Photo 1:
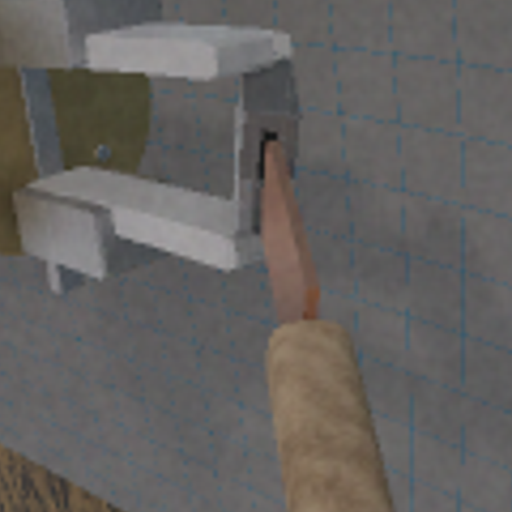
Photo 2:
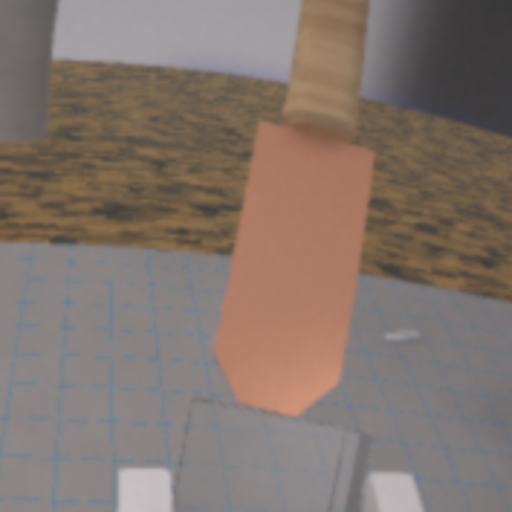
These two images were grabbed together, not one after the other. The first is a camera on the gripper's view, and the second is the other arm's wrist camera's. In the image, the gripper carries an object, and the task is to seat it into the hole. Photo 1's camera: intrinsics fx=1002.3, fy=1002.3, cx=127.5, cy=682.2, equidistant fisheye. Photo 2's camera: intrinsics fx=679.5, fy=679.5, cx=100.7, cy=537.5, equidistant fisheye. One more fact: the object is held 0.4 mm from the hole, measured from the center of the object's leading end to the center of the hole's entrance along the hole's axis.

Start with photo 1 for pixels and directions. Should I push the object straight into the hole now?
No. Tilt the object's rear end 5 degrees left and 3 degrees closer to the camera, pivoting on its tip. Turn it 3 degrees clockwise, as seen from its rear end. Move the object 2.6 mm farther from the camera. Then guide it straight in.
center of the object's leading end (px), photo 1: (266, 175)
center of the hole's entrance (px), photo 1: (264, 185)
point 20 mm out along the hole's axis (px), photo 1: (266, 232)
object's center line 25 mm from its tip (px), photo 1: (282, 240)
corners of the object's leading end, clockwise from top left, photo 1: (265, 152), (270, 152), (268, 197), (263, 197)
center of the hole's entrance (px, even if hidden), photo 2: (280, 415)
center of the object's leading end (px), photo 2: (266, 410)
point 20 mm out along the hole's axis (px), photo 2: (298, 307)
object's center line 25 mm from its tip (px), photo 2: (292, 281)
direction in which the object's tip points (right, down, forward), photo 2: [-0.22, 0.97, 0.08]
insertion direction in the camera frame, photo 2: [-0.17, 0.97, 0.17]
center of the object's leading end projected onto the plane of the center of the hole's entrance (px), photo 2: (266, 412)
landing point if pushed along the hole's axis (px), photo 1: (266, 174)
